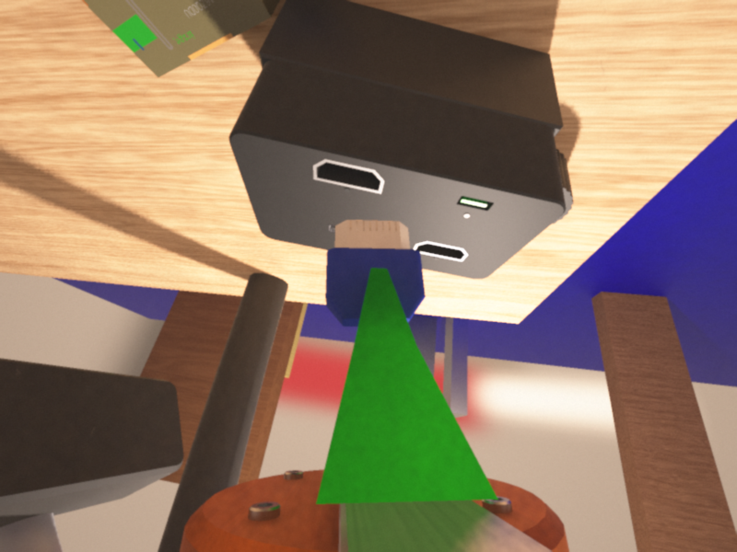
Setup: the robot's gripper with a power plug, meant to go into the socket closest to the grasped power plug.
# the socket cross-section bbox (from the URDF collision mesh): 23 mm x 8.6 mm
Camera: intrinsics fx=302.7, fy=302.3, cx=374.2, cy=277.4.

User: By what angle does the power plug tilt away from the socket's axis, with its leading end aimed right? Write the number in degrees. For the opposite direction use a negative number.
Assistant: -10
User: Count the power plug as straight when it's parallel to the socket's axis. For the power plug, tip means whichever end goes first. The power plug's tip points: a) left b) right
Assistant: a
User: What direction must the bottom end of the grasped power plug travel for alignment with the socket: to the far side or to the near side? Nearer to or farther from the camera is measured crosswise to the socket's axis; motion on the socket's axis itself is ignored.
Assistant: Far side
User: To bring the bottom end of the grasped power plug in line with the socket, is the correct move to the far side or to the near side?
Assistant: Far side
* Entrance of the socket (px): (348, 176)
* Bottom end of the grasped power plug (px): (371, 227)
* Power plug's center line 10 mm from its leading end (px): (373, 255)
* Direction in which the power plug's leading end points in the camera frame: [-0.04, -0.91, 0.42]
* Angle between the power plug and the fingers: 2°
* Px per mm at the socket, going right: 2.9
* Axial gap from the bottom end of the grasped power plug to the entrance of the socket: 2.18 cm
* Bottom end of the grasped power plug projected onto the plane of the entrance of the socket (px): (380, 176)
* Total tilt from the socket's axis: 10°
